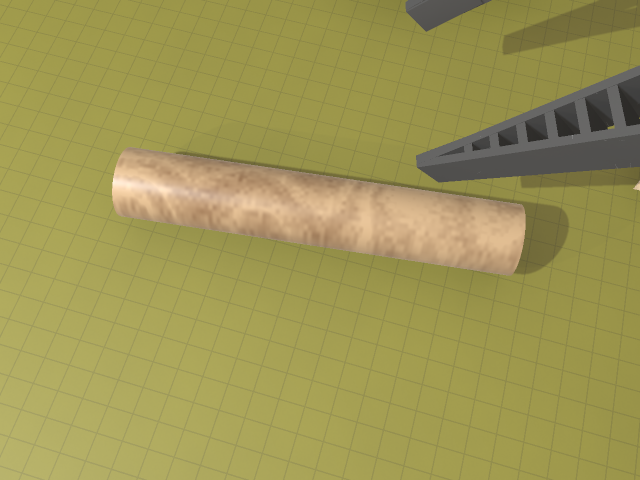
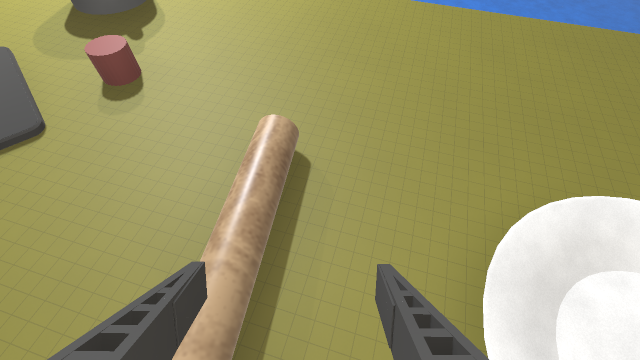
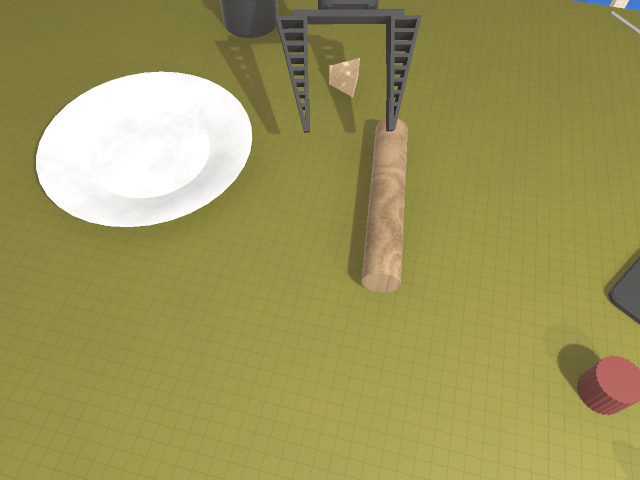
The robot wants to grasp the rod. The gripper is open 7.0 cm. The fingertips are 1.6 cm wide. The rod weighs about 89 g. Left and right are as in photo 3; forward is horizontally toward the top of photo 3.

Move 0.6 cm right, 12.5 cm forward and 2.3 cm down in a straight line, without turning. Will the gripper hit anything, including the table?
No
